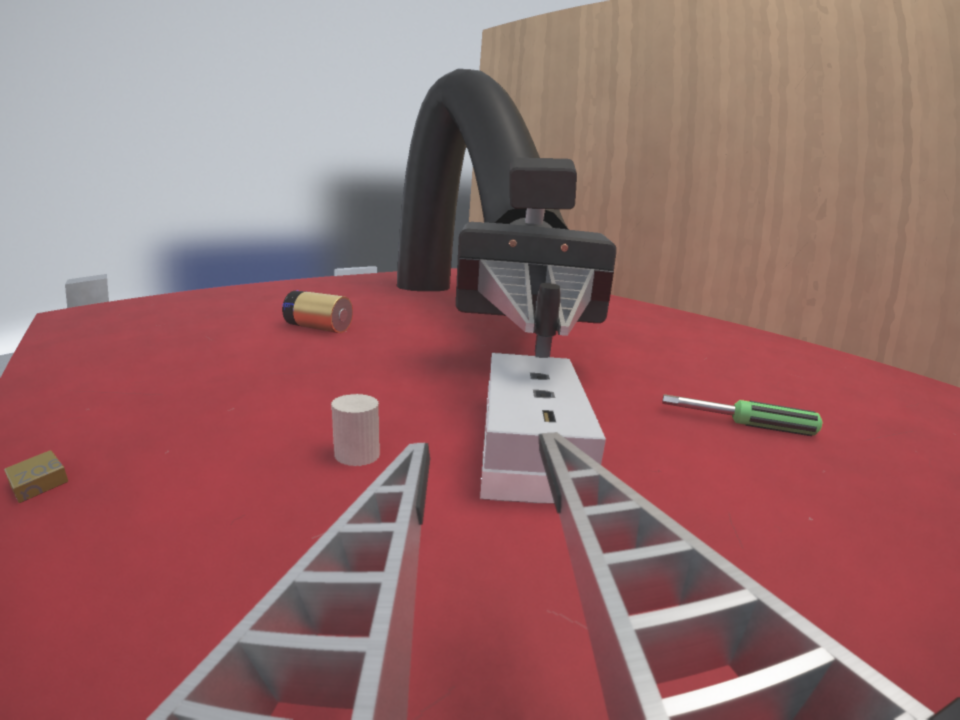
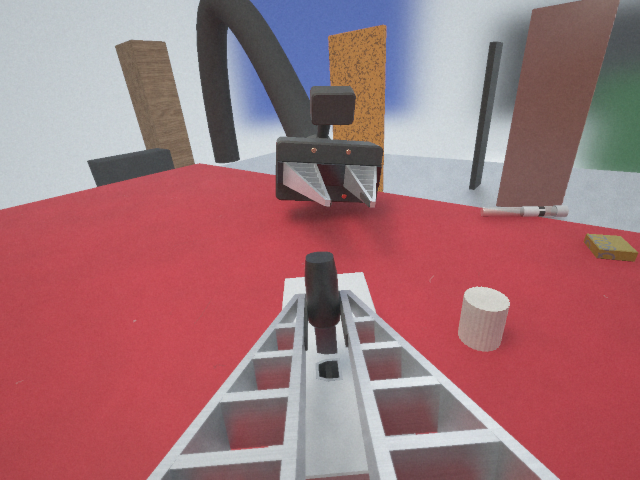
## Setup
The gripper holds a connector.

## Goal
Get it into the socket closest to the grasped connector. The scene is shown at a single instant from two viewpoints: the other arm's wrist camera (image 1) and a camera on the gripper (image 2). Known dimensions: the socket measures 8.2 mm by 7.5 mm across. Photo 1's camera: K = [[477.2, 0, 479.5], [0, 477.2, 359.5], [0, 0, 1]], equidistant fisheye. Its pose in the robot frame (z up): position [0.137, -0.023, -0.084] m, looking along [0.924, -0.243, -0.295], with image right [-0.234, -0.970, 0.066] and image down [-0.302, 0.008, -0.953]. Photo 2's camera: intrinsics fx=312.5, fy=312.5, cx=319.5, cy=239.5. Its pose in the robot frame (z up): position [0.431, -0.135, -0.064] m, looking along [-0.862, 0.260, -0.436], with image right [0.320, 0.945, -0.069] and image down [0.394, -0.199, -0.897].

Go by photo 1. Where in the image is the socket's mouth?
[539, 376]
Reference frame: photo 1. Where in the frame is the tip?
[542, 354]
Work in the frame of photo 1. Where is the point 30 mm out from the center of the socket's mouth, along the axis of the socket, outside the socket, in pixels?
[545, 318]
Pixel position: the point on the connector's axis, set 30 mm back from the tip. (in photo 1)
[549, 297]
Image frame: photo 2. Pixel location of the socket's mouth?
[328, 369]
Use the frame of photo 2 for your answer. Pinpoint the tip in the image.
[326, 347]
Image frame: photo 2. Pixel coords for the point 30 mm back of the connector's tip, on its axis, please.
[320, 272]
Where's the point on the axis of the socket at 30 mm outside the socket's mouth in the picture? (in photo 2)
[323, 306]
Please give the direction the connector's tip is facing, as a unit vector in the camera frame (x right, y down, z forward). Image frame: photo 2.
[0.08, 0.95, 0.32]
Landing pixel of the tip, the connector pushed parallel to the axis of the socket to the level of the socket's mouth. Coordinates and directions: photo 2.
[328, 369]
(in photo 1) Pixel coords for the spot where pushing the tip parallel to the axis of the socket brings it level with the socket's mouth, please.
[539, 376]
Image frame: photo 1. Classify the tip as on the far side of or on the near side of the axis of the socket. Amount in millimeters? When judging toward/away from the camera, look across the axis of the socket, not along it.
far side, 0.1 mm
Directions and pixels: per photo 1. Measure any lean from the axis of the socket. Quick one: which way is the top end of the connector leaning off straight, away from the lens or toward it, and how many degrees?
Toward the lens, 7.4°
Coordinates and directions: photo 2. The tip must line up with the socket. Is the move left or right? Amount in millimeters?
0.0 mm
